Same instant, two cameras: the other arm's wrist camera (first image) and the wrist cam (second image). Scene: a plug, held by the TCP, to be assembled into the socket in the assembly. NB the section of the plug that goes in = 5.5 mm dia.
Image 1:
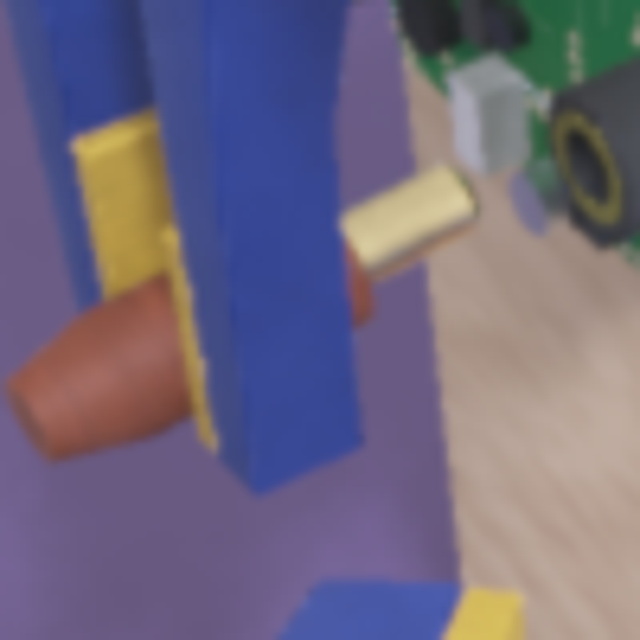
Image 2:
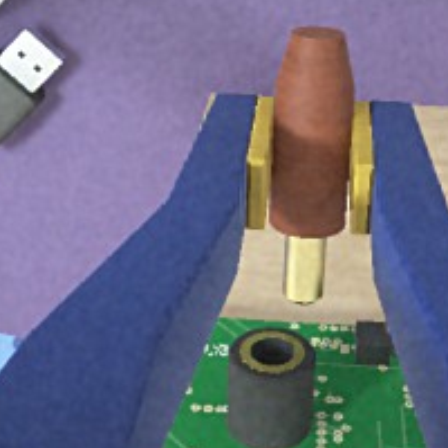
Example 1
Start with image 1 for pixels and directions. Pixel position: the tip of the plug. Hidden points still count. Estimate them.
[464, 192]
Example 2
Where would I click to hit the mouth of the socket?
[588, 167]
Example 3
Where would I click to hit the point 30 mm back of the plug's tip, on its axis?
[106, 381]
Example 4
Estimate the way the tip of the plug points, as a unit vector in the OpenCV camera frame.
[0.78, -0.49, 0.38]
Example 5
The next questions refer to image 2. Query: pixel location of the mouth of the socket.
[272, 351]
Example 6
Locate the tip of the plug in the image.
[302, 297]
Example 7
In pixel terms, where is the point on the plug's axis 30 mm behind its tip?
[315, 81]
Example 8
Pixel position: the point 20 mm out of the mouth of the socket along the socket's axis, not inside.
[278, 222]
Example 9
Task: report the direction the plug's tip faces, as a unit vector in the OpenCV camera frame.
[-0.05, 0.95, 0.31]
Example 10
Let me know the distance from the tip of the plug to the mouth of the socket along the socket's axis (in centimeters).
0.85 cm
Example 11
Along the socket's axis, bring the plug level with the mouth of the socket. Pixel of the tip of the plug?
[299, 350]
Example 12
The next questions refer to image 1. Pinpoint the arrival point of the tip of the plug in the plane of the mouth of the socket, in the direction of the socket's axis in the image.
[560, 150]
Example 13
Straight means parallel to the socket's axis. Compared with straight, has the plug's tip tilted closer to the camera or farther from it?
Closer to the camera.
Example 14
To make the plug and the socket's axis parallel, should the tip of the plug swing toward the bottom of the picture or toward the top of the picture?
down
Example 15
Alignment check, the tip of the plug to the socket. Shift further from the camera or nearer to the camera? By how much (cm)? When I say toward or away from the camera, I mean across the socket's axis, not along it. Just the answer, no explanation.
nearer, 0.32 cm
